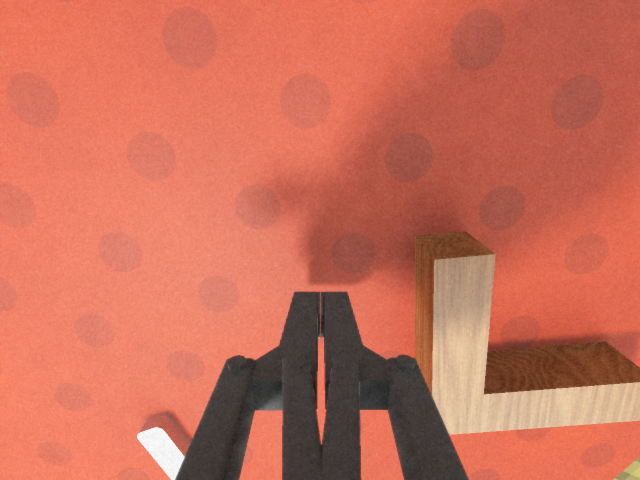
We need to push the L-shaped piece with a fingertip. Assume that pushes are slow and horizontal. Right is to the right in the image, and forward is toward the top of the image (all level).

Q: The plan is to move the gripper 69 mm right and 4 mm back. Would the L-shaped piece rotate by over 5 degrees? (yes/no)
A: yes

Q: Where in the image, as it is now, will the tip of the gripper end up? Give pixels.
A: [502, 312]

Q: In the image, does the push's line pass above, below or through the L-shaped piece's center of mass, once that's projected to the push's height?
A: Above it

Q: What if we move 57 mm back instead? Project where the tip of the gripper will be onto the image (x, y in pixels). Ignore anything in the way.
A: [320, 416]
